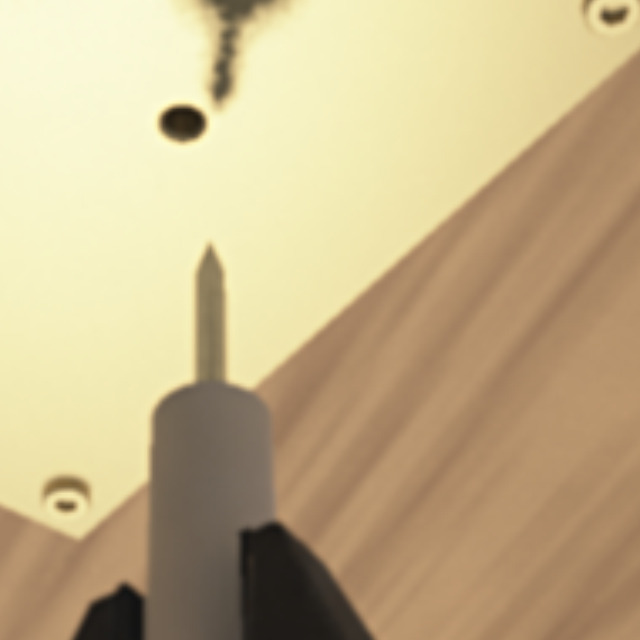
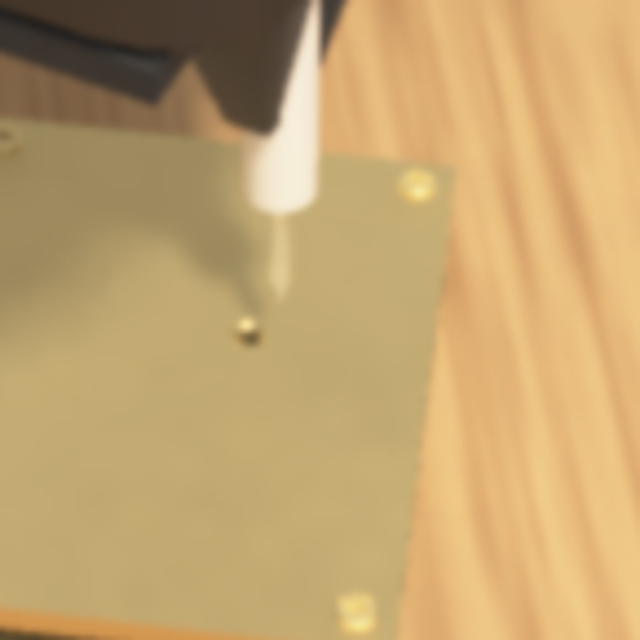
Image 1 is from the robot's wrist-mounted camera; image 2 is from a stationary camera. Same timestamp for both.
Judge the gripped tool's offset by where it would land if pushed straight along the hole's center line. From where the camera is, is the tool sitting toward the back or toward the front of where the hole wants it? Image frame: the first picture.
back

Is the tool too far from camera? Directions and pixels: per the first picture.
Yes

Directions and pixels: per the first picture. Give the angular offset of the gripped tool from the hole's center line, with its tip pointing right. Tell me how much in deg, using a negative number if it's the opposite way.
1.0

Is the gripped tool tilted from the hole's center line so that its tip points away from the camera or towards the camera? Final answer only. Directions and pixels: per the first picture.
away

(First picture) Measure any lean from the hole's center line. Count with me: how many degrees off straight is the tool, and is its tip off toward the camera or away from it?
1.8 degrees, away from the camera.
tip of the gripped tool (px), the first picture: (210, 242)
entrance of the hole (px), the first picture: (182, 123)
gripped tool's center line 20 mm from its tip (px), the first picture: (211, 406)
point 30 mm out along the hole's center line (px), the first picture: (188, 368)
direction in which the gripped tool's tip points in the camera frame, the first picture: [-0.07, -0.75, 0.66]
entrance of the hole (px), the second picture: (248, 334)
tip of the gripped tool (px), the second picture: (280, 300)
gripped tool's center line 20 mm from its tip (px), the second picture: (279, 196)
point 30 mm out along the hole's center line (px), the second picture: (253, 185)
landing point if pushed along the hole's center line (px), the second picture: (278, 350)
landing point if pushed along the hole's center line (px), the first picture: (207, 164)
